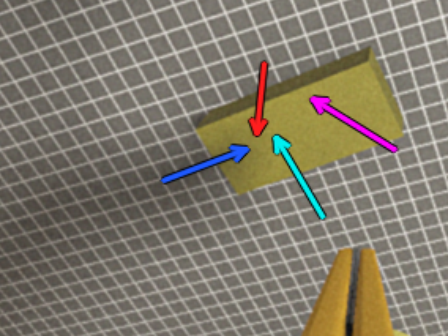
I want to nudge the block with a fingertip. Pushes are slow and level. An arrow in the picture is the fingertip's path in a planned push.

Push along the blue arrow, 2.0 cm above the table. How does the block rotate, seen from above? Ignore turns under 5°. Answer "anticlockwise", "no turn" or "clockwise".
no turn
